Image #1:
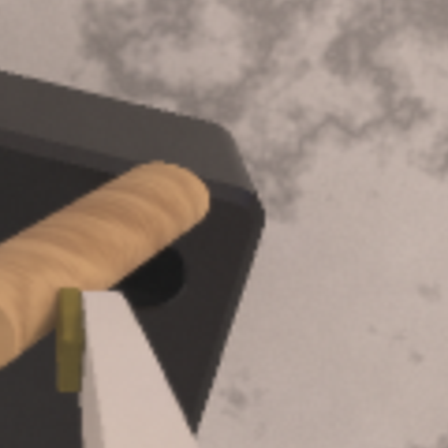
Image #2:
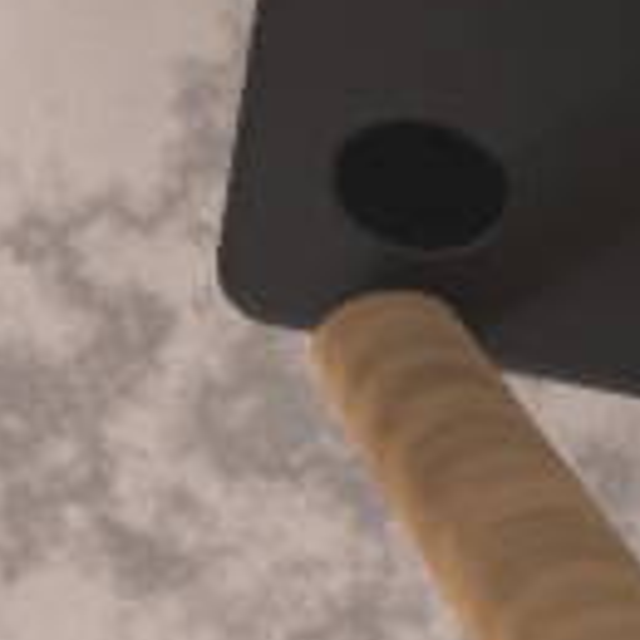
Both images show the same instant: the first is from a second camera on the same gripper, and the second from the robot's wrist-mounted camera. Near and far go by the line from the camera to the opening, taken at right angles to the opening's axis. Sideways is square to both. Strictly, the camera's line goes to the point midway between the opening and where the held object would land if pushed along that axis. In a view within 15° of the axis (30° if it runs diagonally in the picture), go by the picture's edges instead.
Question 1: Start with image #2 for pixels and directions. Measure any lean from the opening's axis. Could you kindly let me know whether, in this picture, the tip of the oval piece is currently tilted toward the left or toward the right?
The tip is tilted toward the left.

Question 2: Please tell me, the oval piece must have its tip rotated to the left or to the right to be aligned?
To the right.

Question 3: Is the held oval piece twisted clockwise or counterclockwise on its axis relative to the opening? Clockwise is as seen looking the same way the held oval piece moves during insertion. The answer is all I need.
Counterclockwise

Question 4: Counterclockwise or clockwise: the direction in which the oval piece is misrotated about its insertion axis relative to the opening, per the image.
counterclockwise

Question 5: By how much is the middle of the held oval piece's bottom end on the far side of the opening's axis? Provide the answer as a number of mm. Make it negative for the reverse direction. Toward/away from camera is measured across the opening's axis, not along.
+12.4
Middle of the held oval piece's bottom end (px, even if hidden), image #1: (164, 196)
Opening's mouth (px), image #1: (135, 272)
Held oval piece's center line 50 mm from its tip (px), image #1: (34, 280)
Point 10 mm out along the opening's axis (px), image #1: (139, 297)
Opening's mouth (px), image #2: (419, 188)
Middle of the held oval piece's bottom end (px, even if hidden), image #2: (384, 342)
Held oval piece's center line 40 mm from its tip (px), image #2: (535, 569)
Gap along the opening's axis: 3.3 mm
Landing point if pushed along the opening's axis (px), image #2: (389, 329)
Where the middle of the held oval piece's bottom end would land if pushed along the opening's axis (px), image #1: (162, 189)
